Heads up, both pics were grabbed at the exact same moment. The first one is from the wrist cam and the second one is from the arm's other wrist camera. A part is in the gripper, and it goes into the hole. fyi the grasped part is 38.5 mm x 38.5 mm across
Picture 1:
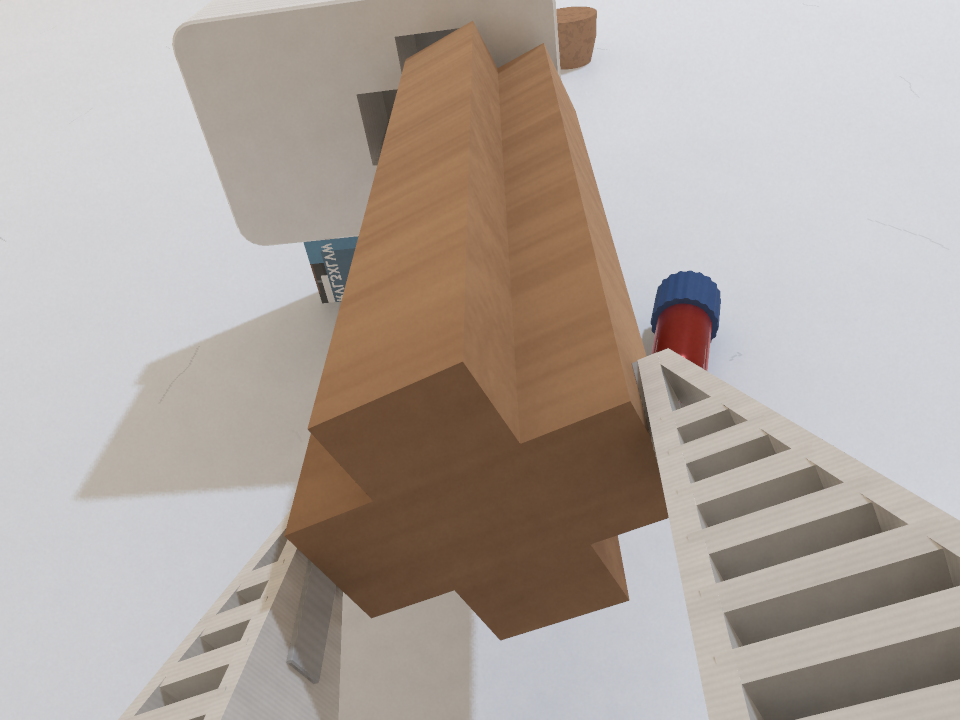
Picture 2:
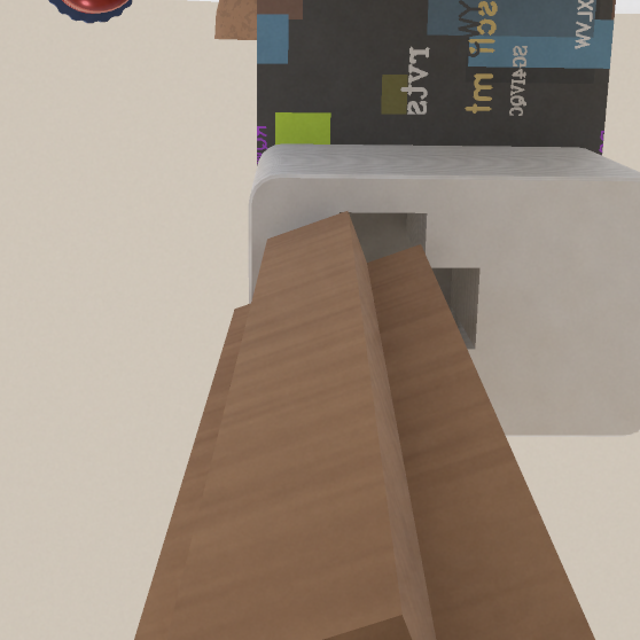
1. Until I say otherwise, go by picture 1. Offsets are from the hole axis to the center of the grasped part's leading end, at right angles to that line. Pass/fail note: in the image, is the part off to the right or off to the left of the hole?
Off to the right
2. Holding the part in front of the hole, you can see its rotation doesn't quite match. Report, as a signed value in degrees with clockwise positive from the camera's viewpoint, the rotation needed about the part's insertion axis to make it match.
+21 degrees
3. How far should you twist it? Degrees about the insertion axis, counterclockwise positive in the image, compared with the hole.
-21
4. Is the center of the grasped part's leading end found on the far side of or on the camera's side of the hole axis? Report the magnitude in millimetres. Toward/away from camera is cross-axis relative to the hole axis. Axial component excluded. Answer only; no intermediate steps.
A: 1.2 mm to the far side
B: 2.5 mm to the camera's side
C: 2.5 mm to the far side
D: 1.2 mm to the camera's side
B
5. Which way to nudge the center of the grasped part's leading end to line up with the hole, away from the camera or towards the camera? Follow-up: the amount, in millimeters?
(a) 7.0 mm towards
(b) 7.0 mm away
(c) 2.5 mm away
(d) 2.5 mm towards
c
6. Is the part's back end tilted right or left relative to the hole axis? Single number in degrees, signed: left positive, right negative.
-2
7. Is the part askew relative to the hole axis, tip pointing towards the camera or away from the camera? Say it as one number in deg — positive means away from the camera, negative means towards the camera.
+1
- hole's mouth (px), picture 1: (448, 120)
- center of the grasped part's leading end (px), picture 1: (482, 119)
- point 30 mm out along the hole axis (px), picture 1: (438, 175)
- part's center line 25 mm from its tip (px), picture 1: (482, 163)
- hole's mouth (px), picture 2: (380, 308)
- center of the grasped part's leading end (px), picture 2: (341, 314)
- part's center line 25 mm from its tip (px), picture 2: (344, 362)
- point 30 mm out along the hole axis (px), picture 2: (397, 365)
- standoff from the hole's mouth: 2.7 mm
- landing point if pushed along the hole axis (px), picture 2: (340, 310)
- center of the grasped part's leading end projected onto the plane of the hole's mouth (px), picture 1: (482, 115)
